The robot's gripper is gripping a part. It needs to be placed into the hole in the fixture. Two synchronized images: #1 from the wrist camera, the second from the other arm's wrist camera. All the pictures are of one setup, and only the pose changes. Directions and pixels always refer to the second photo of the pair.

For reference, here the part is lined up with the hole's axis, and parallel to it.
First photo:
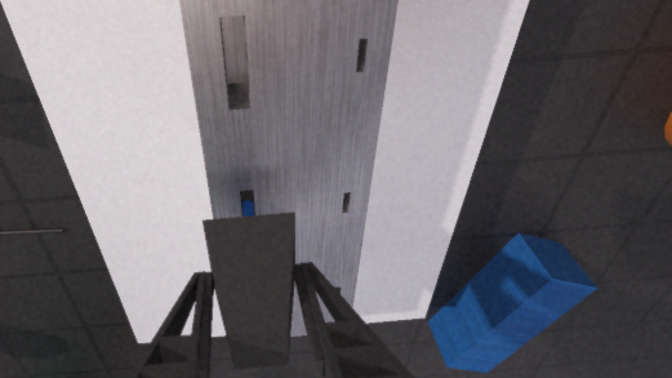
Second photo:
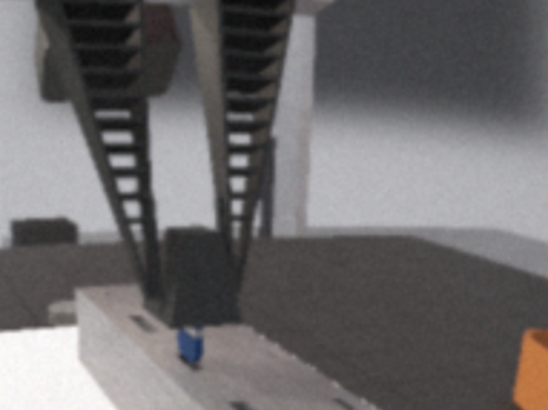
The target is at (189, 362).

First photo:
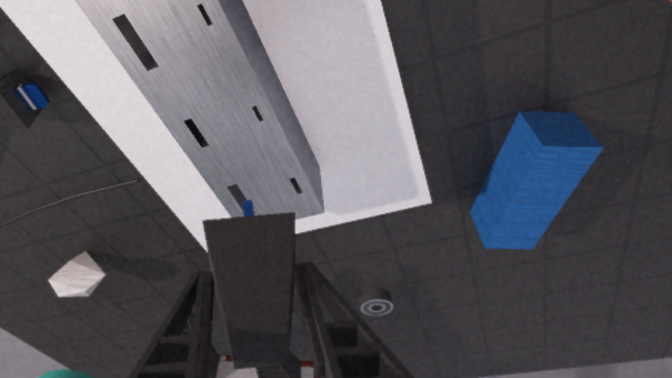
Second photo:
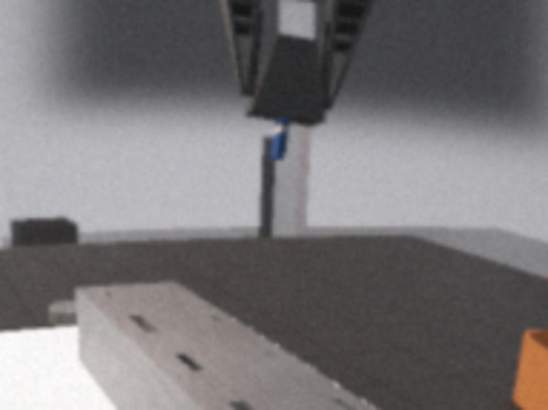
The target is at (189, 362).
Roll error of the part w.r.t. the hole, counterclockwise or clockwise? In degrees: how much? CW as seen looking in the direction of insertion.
21 degrees clockwise
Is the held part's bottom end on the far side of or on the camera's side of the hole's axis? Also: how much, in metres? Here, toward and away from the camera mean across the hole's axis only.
0.0230 m to the far side
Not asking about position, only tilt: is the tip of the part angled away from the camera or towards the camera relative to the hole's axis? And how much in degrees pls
5 degrees towards

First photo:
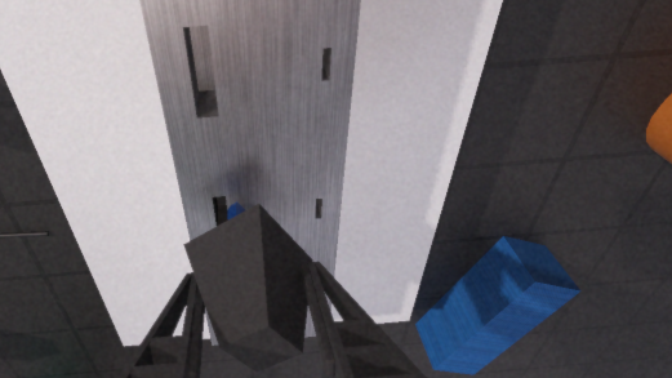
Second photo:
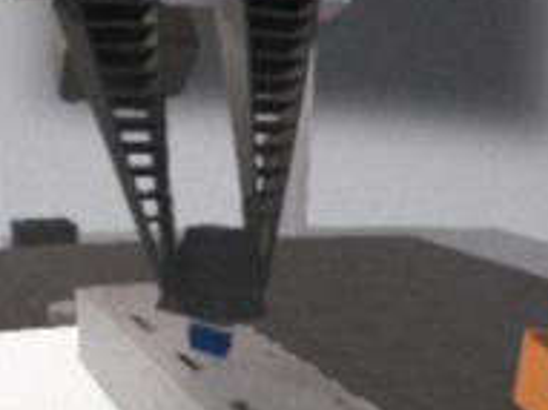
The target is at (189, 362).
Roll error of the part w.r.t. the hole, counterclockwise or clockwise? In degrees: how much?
30 degrees counterclockwise
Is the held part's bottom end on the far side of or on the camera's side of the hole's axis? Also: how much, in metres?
0.0044 m to the far side
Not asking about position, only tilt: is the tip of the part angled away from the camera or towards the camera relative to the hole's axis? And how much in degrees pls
0 degrees

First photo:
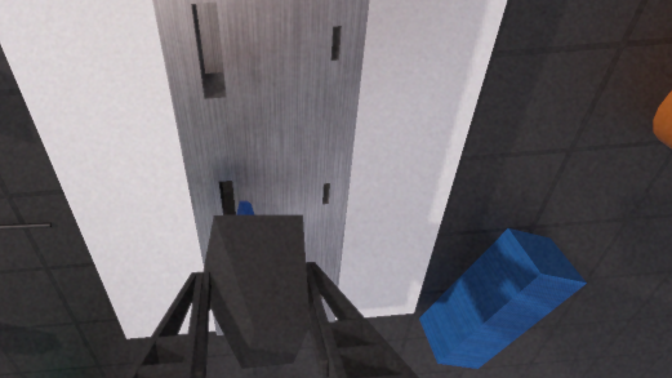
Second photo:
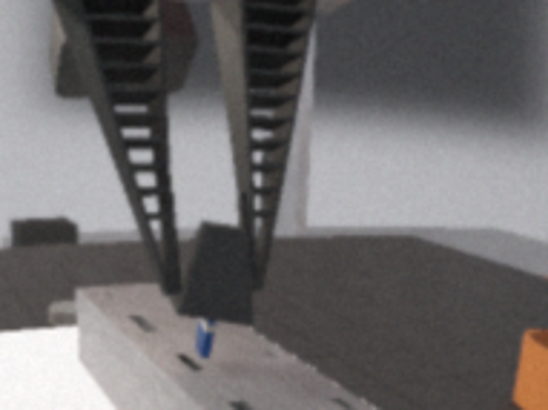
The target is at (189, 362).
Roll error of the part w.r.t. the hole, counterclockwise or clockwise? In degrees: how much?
15 degrees clockwise
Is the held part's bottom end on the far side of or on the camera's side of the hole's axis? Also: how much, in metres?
0.0015 m to the camera's side
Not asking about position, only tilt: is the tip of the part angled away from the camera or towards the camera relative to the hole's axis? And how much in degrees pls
3 degrees towards

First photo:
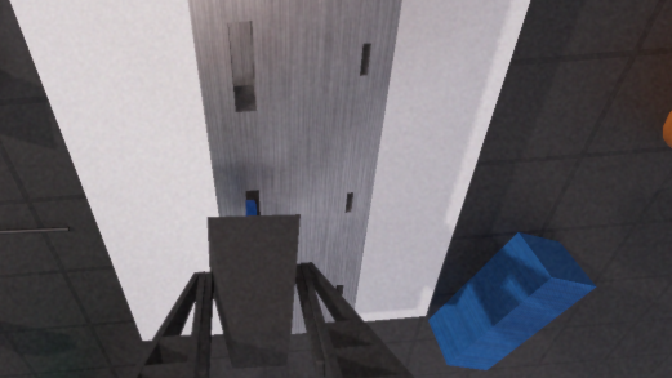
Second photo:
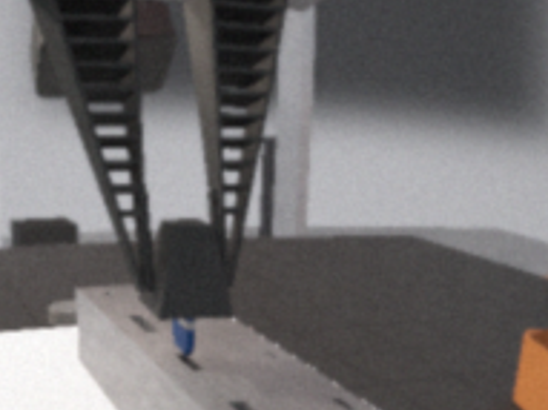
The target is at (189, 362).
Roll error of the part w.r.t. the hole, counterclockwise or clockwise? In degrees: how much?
5 degrees clockwise
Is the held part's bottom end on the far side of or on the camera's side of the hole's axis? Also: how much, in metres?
0.0014 m to the far side
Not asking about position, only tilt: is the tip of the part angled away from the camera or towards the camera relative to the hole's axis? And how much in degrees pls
0 degrees
